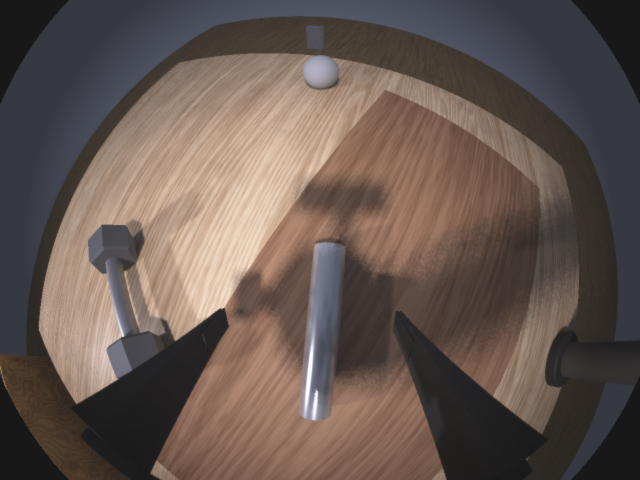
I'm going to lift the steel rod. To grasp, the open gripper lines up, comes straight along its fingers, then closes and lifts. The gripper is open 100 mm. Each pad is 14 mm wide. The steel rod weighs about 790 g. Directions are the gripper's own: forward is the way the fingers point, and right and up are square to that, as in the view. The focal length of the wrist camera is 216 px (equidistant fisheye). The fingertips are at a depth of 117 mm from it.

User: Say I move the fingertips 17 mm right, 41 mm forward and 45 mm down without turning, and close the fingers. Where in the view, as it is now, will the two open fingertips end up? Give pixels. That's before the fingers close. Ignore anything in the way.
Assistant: (274, 337) and (392, 336)

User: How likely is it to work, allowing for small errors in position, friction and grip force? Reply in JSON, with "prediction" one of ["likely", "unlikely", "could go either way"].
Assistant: {"prediction": "could go either way"}

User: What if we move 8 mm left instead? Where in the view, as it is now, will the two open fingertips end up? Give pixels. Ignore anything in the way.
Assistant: (216, 316) and (381, 321)

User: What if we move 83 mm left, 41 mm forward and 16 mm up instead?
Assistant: (164, 266) and (267, 271)

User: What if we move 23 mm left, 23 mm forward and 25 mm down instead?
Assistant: (218, 326) and (349, 333)

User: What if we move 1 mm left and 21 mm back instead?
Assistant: (211, 336) and (402, 342)

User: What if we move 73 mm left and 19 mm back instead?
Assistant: (130, 315) and (261, 341)

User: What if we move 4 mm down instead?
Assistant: (228, 322) and (393, 325)

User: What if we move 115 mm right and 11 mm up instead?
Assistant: (420, 302) and (525, 286)
